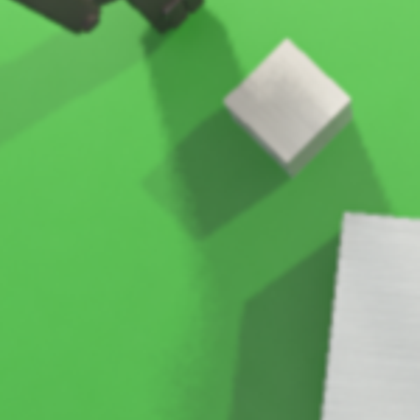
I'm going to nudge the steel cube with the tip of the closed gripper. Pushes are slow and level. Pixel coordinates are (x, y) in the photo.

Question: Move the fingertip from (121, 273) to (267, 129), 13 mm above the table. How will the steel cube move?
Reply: It slides along with almost no turn.
